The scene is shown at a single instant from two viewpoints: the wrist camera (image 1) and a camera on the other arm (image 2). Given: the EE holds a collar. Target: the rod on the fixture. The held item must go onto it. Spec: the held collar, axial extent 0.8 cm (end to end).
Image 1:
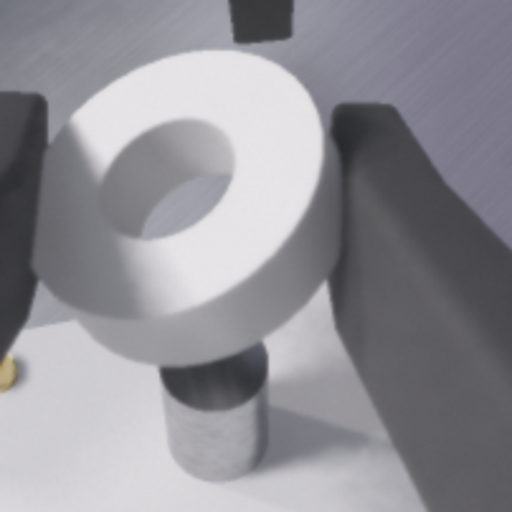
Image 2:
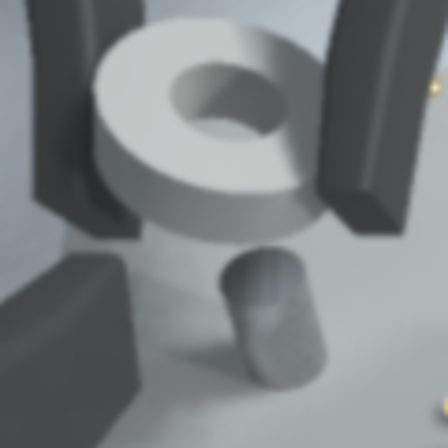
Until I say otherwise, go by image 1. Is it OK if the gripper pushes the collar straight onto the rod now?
No. Swing the collar's upper end 20° right, pivoting on its lower end. Shift the collar 1.5 mm toward the camera. Then slide it straight on.
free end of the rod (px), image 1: [213, 362]
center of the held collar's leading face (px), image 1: [203, 231]
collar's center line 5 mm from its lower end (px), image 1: [181, 199]
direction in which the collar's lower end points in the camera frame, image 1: [0.41, 0.53, 0.74]
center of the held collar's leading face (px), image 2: [221, 156]
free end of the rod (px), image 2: [261, 276]
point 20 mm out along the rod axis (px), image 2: [223, 154]
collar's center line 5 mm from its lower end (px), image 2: [225, 124]
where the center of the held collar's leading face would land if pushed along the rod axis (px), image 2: [260, 285]
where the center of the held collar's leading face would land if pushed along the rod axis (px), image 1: [211, 349]
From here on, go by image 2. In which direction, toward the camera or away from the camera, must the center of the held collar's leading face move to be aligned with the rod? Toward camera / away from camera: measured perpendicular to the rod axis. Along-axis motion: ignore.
away
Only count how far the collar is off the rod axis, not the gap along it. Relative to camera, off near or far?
Near
